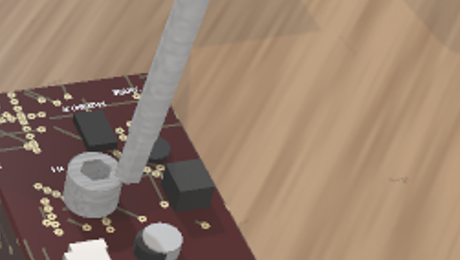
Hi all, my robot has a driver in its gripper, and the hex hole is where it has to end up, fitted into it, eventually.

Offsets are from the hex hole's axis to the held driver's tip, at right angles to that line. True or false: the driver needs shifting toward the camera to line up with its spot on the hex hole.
False

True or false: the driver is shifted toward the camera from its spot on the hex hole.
True

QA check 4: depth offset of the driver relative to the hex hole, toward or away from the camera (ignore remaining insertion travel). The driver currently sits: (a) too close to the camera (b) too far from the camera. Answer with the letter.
a

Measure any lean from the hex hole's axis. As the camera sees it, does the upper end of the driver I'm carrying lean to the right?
Yes

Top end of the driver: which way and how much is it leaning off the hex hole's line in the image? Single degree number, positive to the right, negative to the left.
6.1°

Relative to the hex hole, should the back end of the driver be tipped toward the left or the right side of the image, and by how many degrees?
Toward the left side, 6.1 degrees

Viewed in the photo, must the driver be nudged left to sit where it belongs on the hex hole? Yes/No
Yes

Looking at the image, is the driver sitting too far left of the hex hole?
No

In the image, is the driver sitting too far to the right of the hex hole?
Yes

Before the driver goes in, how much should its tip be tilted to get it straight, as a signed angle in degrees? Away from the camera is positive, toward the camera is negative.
+2.5°

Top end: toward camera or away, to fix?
toward

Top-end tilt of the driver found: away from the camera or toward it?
The top end is tilted 2.5° away from the camera.
